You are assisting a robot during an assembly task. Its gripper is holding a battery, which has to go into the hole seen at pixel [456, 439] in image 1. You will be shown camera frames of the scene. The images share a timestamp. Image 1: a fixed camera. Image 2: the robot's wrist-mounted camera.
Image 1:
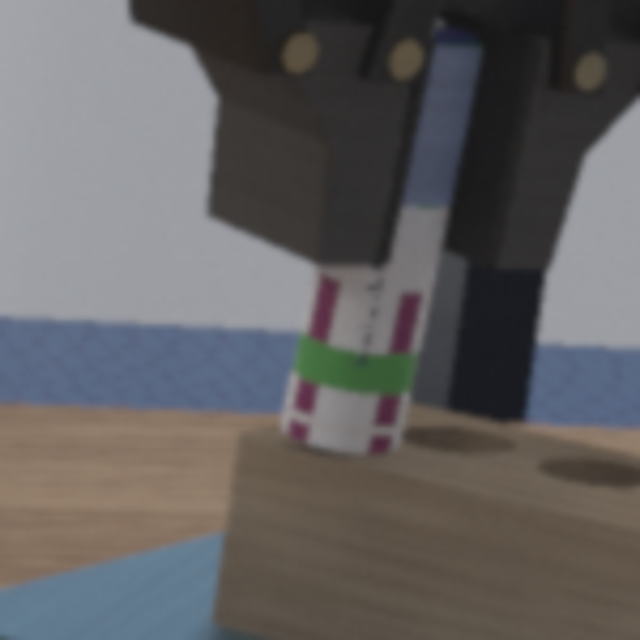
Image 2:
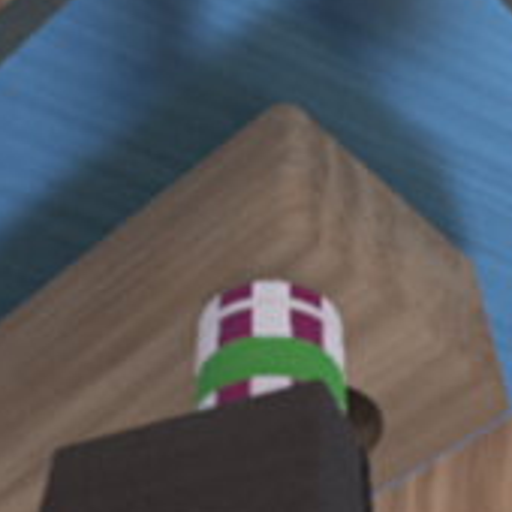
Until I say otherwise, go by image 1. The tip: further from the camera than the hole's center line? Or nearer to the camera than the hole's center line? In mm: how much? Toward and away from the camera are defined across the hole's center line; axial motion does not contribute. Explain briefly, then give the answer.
Image 1: tip at (339, 439), hole at (456, 439)
Image 2: tip at (270, 328), hole at (315, 429)
Let g be the gap along the axis, d the offset away from image 1's camera, and s the offset to the right in image 1
s ≈ -14.0 mm
In image 1 it looks -1.4 mm out along the axis: 0.98 g + 0.21 d = -1.4
In image 2 it looks -3.6 mm across the axis (right is positive): 0.93 d - 0.36 s = -3.6
Solving: g = 0.6 mm, d = -9.3 mm
Answer: 9.3 mm nearer

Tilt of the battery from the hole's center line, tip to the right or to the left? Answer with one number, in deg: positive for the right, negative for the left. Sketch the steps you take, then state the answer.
Tip at (339, 439)
10 mm back along its center line: (356, 357)
If it were straight, that would be at (351, 356)
The difference has a component of 5.5 px to the right
At about 8.41 px/mm, that's 5.5 / 8.41 = 0.7 mm
Its tail end leans asin(0.7 / 10) = 4° that way, so its tip points to the left
Answer: -4

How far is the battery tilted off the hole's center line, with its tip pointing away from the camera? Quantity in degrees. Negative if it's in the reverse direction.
2

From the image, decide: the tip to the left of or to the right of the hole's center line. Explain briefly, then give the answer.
Tip at (339, 439), hole at (456, 439)
Gap along the axis ≈ 0.6 mm
Pushed straight in, it lands at (338, 444)
Its miss has a component of 116.2 px to the left
Scale that way ≈ 8.3 px/mm
Offset = 116.2 / 8.3 = 14.0 mm
Answer: left

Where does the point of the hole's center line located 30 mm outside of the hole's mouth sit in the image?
(490, 196)

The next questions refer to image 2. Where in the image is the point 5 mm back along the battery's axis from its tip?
(270, 366)

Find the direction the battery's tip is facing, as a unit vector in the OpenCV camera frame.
[0.00, -0.67, 0.74]

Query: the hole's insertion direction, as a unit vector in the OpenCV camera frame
[-0.04, -0.63, 0.78]

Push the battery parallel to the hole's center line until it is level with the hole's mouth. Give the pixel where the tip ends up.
(269, 324)
